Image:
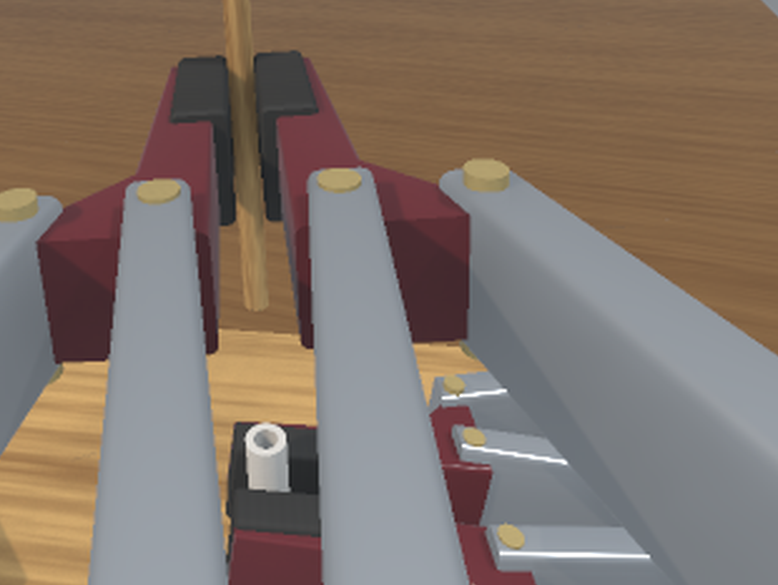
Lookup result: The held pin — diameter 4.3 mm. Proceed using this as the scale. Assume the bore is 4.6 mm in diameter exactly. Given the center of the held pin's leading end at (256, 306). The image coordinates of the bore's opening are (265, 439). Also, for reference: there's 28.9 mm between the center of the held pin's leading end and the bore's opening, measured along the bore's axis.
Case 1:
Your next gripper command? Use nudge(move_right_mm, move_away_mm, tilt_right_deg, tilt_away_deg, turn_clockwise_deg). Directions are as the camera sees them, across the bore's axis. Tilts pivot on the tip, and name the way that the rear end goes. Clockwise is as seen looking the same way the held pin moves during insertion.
nudge(0.0, 0.0, 0, 0, 0)
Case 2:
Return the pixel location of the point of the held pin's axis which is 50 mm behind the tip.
(238, 35)
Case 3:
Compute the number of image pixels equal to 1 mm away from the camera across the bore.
4.2
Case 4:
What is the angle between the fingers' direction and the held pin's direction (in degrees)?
90°
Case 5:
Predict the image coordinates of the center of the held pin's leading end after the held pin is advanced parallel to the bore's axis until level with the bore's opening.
(265, 439)
